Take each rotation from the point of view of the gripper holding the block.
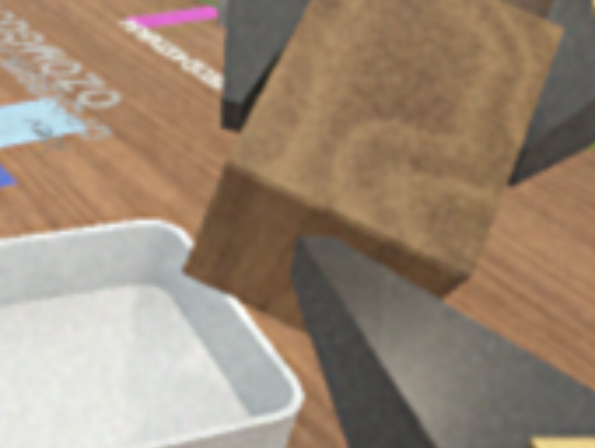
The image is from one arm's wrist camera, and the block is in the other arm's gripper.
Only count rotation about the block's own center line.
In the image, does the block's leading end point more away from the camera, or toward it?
toward
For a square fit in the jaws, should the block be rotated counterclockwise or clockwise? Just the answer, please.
clockwise
